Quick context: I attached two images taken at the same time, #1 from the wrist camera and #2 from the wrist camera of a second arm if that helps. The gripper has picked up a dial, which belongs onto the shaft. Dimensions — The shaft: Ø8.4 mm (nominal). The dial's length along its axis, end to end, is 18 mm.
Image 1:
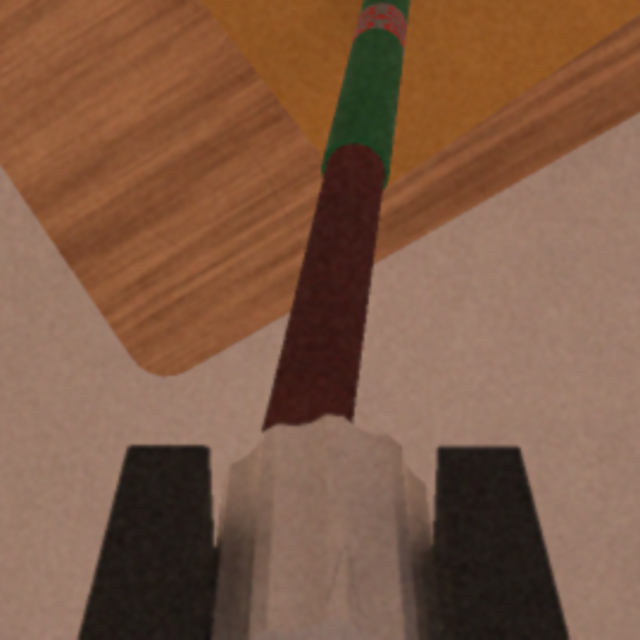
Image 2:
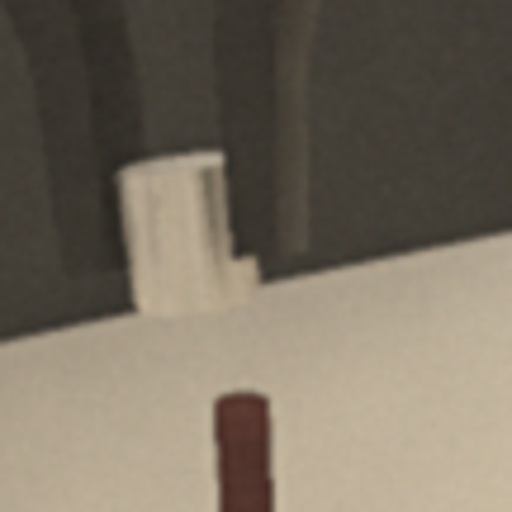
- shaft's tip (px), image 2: (241, 402)
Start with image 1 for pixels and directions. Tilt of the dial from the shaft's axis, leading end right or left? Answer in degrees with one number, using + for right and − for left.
-7
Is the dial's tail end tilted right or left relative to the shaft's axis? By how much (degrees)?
right, 7°
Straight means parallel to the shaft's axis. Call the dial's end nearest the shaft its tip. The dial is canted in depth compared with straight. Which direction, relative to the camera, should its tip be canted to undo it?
Away from the camera
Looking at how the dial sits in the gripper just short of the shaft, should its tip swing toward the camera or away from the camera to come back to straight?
Its tip should swing 2° away from the camera.
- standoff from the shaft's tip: 17.9 mm
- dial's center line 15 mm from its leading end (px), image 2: (182, 188)
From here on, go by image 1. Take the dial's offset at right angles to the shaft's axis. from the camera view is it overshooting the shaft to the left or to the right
to the right
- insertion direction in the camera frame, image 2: [0.02, 0.93, 0.38]
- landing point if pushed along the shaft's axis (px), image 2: (205, 422)
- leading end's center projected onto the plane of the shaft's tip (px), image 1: (344, 372)
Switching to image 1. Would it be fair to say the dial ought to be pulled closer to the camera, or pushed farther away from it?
pushed
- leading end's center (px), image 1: (323, 509)
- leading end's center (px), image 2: (198, 299)
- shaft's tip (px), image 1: (305, 440)
